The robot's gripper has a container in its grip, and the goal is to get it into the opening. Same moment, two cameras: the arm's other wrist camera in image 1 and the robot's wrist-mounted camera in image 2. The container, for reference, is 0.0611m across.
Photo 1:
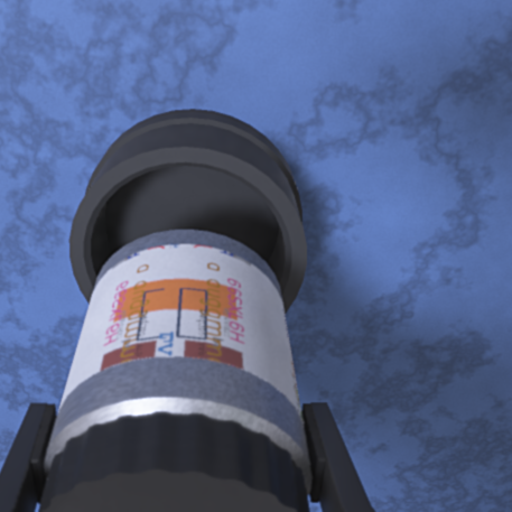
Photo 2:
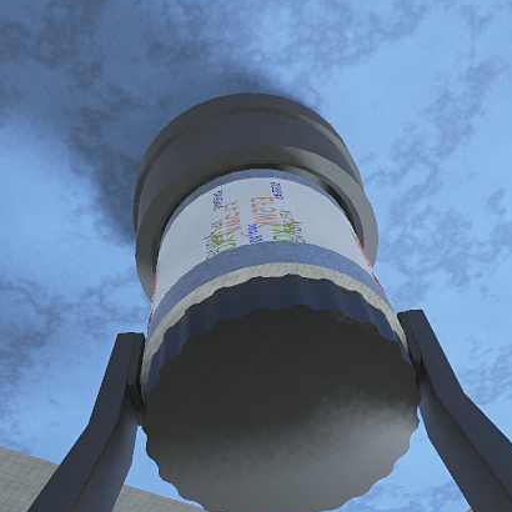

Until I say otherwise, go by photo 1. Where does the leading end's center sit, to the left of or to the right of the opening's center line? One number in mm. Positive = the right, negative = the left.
2.2
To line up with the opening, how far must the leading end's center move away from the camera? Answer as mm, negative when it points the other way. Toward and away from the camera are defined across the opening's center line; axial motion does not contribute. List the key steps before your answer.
Photo 1: leading end at [187, 302], opening at [186, 260]
Photo 2: leading end at [258, 260], opening at [260, 257]
Let g be the gap along the axis, d the offset away from photo 1's camera, and s the offset to the right in photo 1
s ≈ 2.2 mm
In photo 1 it looks 13.5 mm out along the axis: 0.52 g + 0.86 d - 0.01 s = 13.5
In photo 2 it looks 0.7 mm out along the axis: 0.57 g - 0.81 d - 0.16 s = 0.7
Solving: g = 13.0 mm, d = 7.9 mm
So: -7.9
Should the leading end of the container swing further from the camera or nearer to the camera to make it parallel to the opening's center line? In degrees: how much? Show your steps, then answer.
Leading end at [187, 302]
50 mm back along its center line: [179, 441]
If it were straight, that would be at [173, 424]
The difference has a component of 18.0 px further from the camera
At about 2.93 px/mm, that's 18.0 / 2.93 = 6.1 mm
Its tail end leans asin(6.1 / 50) = 7° that way, so its leading end points nearer to the camera
So: 7° further
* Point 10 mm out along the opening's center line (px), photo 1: [184, 276]
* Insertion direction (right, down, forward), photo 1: [0.07, -0.43, 0.90]
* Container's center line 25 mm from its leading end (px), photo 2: [265, 301]
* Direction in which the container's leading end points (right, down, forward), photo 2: [-0.12, -0.46, 0.88]
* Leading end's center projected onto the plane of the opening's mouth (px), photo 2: [254, 237]
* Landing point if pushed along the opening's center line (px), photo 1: [190, 280]
